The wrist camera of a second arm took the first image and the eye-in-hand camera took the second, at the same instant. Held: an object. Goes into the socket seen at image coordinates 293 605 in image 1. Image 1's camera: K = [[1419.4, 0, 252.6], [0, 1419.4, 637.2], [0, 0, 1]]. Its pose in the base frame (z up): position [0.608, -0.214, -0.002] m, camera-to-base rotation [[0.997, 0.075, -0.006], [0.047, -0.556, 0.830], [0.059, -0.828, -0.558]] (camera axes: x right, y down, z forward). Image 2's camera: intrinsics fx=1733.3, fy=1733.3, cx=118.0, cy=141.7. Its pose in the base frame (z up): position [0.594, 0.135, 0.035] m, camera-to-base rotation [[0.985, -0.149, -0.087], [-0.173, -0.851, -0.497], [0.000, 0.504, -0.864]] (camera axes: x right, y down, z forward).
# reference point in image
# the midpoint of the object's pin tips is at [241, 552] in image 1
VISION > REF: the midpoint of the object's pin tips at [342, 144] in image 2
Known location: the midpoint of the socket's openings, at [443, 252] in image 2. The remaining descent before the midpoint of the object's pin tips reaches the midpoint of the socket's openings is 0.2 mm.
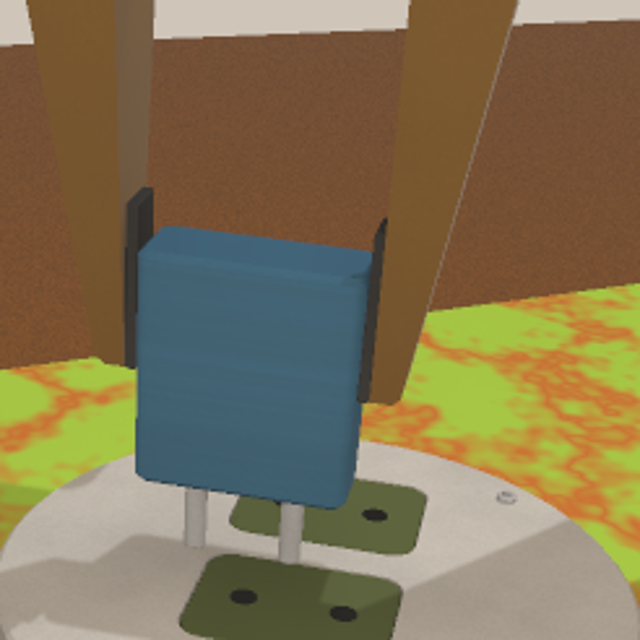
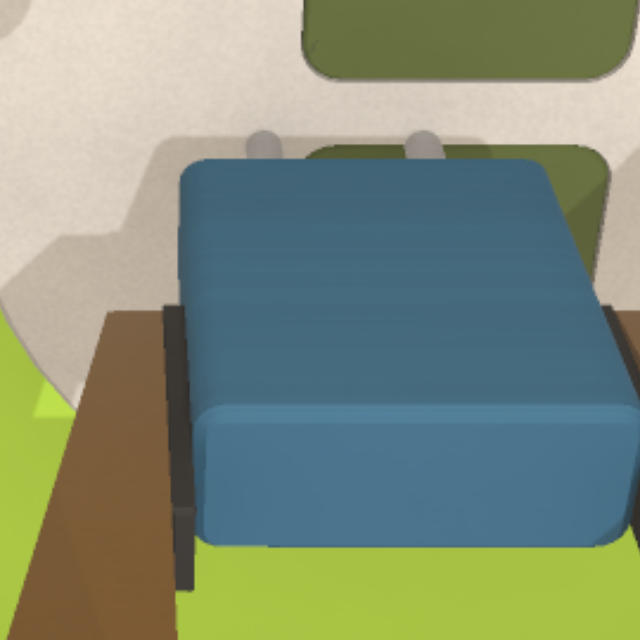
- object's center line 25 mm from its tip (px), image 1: [248, 436]
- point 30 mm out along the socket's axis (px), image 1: [306, 460]
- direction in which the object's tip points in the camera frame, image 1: [-0.06, 0.83, 0.56]
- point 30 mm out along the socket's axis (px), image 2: [488, 405]
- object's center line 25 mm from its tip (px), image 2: [368, 262]
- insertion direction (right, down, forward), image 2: [0.00, -0.50, 0.86]
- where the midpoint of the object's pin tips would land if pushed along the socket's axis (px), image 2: [342, 143]
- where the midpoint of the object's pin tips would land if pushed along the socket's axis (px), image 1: [241, 552]

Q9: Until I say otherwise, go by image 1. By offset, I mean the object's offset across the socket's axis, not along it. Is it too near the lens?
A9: No

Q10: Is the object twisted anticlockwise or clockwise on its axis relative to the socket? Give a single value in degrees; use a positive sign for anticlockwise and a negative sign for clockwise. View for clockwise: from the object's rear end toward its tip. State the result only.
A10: 0

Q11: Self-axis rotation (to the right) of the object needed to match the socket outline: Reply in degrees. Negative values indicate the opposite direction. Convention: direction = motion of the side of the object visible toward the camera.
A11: 0

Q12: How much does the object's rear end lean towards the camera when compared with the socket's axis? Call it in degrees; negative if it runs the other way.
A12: 0

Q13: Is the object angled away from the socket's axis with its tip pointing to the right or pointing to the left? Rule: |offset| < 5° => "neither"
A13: neither

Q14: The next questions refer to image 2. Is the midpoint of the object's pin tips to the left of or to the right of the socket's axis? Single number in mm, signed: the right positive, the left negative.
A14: -9

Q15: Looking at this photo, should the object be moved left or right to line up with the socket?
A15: It should be moved right.
